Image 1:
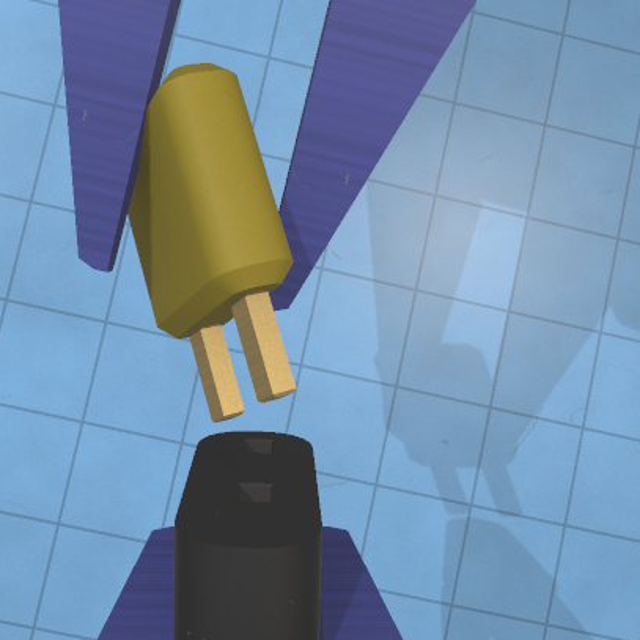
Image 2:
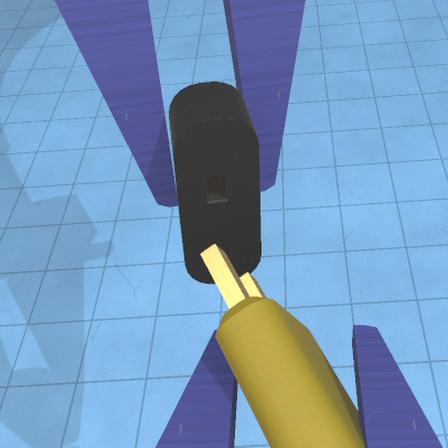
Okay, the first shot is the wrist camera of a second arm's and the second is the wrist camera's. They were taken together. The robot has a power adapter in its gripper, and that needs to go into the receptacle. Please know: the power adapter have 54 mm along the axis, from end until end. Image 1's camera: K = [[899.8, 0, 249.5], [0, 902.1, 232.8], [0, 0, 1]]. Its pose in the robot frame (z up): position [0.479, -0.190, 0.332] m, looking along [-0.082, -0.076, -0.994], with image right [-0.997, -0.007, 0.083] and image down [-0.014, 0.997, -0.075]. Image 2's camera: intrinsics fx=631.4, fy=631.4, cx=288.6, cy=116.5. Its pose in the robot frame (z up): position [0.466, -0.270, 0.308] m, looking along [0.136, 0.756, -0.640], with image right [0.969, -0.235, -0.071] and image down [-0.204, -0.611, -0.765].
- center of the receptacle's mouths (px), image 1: x=257, y=467
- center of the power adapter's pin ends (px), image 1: x=251, y=409
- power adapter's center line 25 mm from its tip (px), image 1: x=211, y=265
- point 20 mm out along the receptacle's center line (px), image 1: x=259, y=341
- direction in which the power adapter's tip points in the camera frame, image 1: [0.27, 0.93, -0.23]
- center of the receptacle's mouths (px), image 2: x=219, y=225
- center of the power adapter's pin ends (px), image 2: x=229, y=265
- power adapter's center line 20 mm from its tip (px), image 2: x=268, y=336
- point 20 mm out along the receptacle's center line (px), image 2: x=230, y=283
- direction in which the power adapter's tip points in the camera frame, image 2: [-0.49, -0.66, 0.56]
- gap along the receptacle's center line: 7 mm
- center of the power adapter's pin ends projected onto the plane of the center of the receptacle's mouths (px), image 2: x=225, y=245
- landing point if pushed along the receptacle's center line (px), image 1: x=250, y=453
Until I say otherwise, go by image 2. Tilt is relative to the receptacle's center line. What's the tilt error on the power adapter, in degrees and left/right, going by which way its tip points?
15.7° left
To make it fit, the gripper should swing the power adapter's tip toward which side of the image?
Right
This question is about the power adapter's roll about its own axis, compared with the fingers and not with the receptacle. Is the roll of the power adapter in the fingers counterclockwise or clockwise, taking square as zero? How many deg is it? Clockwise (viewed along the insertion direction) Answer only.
17.7 deg counterclockwise
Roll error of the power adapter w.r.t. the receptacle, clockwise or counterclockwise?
counterclockwise
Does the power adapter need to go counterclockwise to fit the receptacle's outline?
No
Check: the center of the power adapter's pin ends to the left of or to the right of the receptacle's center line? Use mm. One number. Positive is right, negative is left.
0
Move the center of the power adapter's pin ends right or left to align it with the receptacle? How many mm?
0 mm
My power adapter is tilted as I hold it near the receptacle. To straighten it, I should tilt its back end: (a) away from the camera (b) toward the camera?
b
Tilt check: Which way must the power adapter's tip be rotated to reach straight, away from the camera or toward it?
The tip must be rotated 19.4° away from the camera.
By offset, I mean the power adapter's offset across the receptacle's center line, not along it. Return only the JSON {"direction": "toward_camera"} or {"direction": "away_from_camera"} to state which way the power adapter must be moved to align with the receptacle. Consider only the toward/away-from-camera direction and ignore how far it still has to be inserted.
{"direction": "toward_camera"}
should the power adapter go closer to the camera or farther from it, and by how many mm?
closer to the camera, 7 mm
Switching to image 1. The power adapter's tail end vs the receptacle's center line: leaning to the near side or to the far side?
far side
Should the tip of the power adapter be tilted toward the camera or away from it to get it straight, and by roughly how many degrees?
Away from the camera, 18.0°
